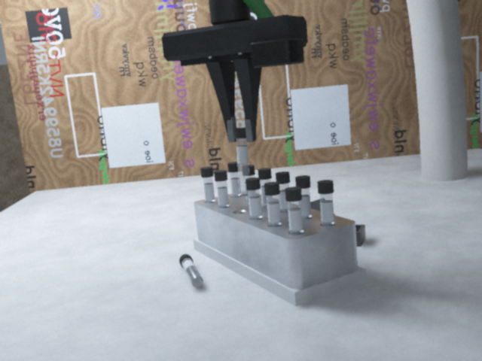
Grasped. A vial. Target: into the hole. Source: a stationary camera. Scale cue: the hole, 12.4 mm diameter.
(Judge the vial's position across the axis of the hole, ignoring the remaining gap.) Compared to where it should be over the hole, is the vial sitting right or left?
right
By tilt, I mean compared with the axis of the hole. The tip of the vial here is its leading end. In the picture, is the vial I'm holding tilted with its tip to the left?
Yes
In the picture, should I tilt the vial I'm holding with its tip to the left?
No
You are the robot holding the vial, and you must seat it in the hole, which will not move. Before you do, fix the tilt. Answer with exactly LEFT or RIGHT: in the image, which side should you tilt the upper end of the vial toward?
LEFT
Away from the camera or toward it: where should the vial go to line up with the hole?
Toward it
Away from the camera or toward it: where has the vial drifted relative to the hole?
Away from it
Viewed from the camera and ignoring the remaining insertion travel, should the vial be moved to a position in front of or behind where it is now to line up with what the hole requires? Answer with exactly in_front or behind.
in_front
